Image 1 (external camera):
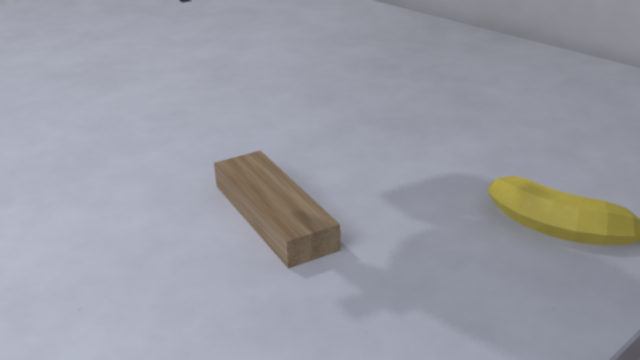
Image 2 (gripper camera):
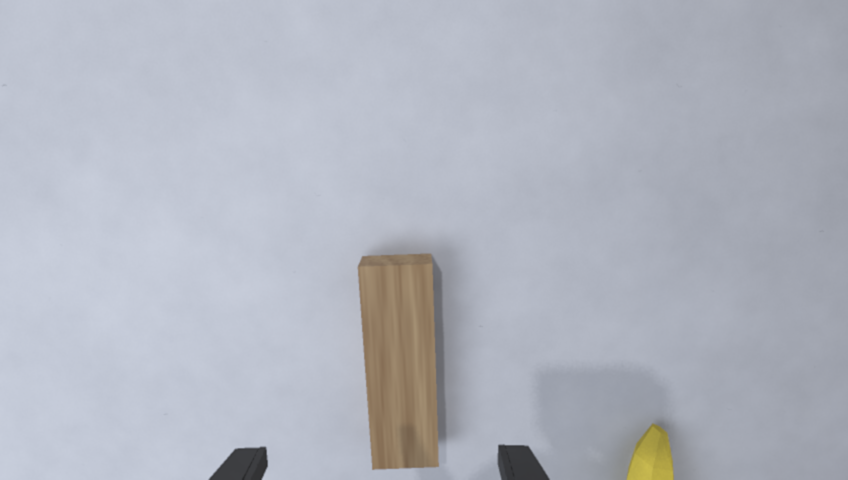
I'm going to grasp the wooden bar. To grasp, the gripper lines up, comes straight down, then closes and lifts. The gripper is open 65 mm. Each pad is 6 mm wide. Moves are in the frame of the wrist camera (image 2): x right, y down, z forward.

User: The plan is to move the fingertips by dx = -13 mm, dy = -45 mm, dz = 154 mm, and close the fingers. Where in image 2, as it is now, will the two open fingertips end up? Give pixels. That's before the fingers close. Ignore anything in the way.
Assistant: [332, 265] and [437, 265]

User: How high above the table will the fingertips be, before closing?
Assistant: 6 mm

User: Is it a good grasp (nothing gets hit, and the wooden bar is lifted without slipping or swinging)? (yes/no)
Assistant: yes

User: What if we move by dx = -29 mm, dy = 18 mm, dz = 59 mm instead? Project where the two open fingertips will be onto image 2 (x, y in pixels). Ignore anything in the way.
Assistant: [246, 430] and [404, 428]

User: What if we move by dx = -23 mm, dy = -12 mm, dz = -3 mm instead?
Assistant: [182, 417] and [417, 415]

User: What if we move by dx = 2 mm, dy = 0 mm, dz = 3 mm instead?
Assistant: [279, 450] and [503, 448]

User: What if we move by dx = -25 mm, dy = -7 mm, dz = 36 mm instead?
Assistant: [233, 389] and [412, 387]

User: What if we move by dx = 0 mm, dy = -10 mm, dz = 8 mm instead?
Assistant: [276, 410] and [493, 408]

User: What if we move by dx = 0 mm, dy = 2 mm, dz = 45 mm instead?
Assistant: [308, 404] and [478, 402]

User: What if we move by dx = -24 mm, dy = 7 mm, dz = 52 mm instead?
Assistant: [252, 411] and [416, 409]
